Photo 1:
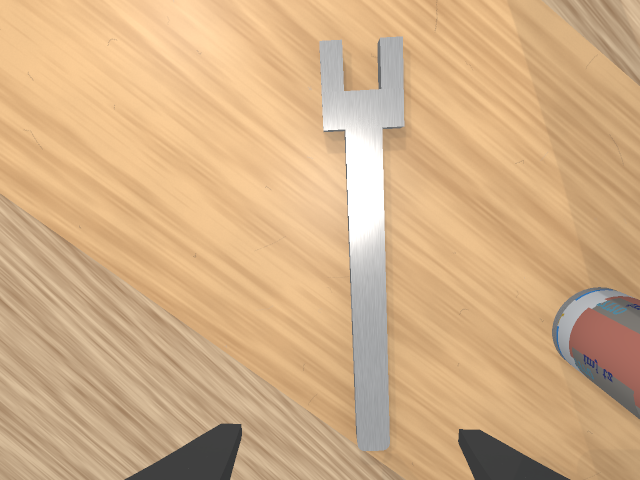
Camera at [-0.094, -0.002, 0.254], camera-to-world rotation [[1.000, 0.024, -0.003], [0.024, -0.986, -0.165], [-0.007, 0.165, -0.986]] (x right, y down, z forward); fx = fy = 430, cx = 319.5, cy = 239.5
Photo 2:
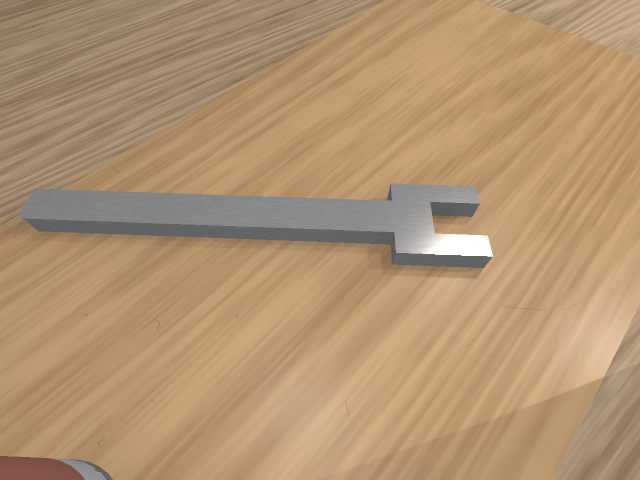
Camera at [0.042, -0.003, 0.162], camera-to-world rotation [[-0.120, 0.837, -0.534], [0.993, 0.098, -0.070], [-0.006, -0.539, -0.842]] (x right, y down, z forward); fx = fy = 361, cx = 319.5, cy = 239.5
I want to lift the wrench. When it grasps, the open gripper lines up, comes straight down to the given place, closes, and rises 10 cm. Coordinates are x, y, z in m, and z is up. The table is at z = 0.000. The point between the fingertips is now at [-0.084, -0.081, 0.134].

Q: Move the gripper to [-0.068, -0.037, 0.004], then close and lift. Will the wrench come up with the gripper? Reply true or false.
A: true

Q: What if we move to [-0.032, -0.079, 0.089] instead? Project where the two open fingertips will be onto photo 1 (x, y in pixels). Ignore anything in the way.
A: [388, 362] and [551, 366]
